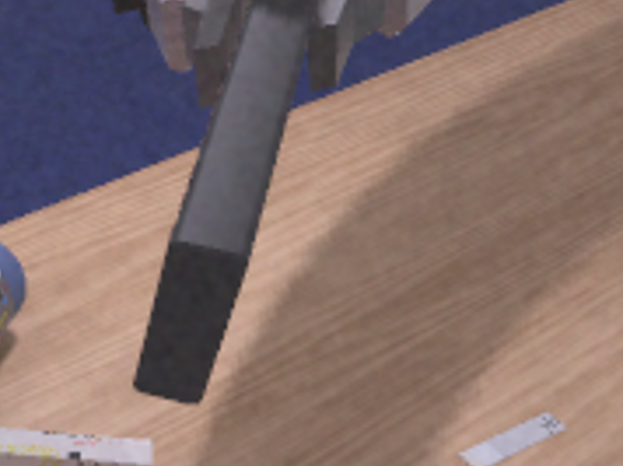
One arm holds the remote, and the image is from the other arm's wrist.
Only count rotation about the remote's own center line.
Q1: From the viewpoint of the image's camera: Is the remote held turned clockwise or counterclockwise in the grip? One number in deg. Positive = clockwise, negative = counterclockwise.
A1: 20
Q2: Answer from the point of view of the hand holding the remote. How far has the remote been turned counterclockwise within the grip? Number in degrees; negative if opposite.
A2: 20
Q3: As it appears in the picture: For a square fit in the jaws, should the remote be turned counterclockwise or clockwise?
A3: counterclockwise
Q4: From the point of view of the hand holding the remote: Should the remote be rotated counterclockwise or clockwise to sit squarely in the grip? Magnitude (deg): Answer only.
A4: 20 deg clockwise
